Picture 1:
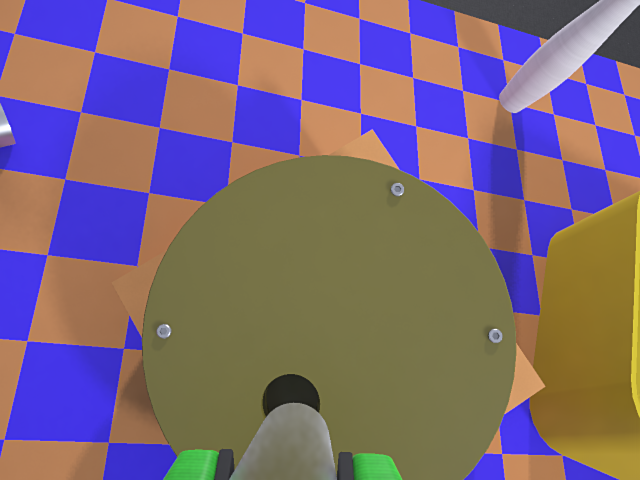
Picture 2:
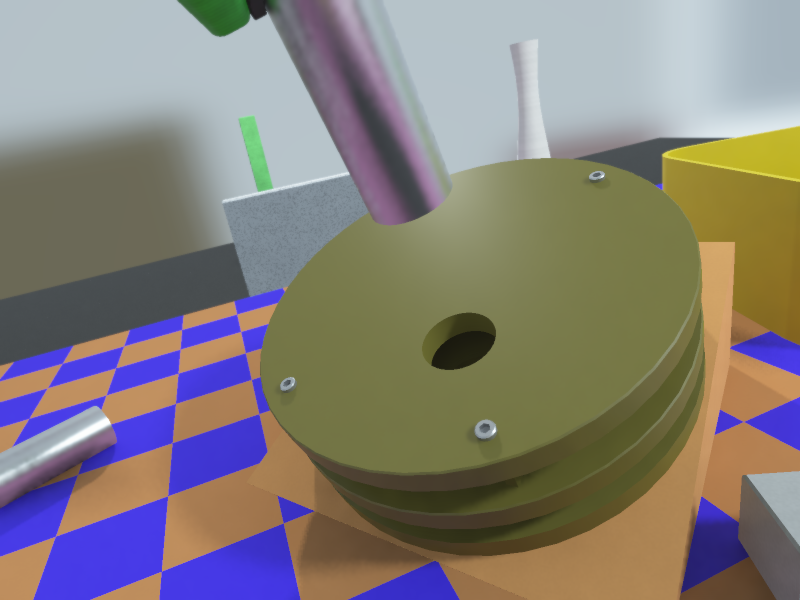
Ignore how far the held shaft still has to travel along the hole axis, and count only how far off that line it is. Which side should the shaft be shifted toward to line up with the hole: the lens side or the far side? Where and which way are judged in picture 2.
the far side
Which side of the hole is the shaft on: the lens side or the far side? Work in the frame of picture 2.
the lens side
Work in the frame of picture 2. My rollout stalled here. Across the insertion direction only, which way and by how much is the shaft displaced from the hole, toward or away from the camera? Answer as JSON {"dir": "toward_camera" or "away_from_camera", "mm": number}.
{"dir": "toward_camera", "mm": 2.3}
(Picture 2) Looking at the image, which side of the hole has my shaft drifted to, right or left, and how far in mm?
Right, 3.0 mm
